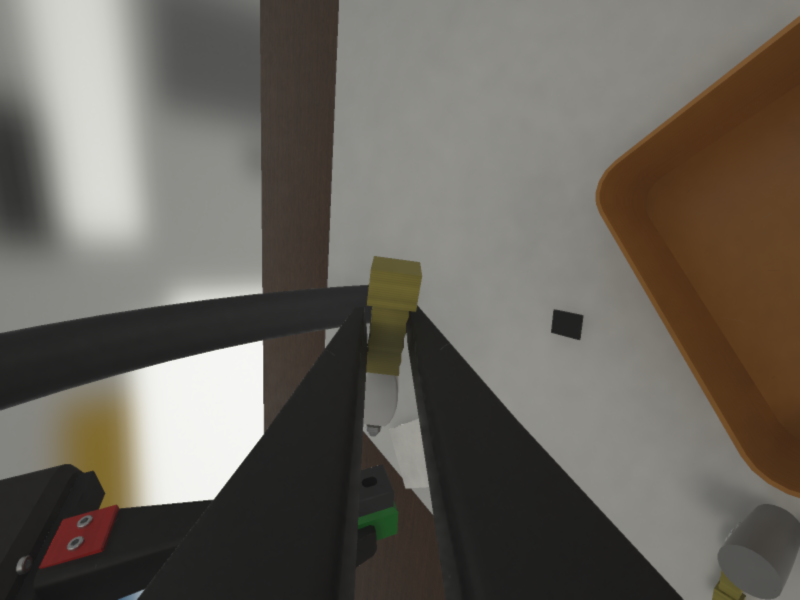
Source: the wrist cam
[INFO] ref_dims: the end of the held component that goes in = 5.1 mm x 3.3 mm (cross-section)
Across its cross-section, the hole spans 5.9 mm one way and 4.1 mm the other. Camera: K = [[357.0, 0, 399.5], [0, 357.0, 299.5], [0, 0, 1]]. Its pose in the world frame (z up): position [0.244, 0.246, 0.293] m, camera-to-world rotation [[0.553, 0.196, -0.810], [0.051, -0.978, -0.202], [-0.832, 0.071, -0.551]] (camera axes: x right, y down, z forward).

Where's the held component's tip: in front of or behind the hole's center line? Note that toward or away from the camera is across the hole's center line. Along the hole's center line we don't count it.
In front
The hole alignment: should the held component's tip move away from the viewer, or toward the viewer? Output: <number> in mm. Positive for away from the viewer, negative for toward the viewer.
4.2
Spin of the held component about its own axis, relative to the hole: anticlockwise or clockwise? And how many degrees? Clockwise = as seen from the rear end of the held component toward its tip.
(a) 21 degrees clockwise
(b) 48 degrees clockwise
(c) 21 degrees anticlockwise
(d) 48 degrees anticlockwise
a
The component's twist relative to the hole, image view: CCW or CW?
CW
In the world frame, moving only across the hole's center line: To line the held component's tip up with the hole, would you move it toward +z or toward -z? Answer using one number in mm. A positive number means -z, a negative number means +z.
1.3
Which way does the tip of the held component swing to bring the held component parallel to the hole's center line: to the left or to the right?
Right
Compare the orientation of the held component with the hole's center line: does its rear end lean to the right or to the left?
Right
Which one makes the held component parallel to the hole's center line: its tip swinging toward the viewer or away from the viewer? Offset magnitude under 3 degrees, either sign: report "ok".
ok
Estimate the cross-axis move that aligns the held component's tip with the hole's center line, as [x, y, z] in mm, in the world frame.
[-4.0, 0.8, -1.3]
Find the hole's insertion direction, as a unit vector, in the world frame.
[-0.16, -0.98, -0.12]
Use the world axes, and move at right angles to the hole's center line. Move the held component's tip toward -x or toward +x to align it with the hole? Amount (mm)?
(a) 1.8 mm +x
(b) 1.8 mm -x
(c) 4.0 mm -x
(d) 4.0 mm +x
c
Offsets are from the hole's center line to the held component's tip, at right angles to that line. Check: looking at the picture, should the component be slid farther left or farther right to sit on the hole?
Farther left
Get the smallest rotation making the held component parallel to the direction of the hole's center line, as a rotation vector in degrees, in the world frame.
[4, -1, 4]
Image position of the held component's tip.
(372, 434)
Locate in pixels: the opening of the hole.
(369, 481)
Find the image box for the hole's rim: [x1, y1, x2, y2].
[361, 476, 377, 487]
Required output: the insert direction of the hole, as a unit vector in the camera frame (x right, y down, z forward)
[-0.04, 0.92, 0.39]
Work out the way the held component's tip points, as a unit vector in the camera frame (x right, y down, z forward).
[-0.14, 0.90, 0.40]
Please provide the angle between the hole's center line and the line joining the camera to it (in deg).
40 degrees
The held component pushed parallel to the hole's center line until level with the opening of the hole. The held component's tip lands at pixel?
(371, 491)
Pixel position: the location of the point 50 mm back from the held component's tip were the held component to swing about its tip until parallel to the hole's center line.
(374, 297)
